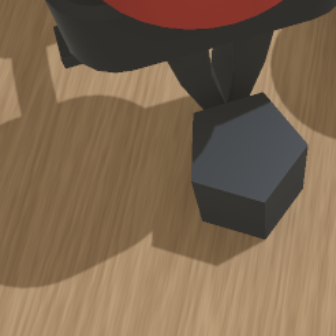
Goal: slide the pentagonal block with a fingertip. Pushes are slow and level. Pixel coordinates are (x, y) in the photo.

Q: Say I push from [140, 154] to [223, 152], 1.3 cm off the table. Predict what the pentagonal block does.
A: It slides, and turns clockwise by about 20° (seen from above).
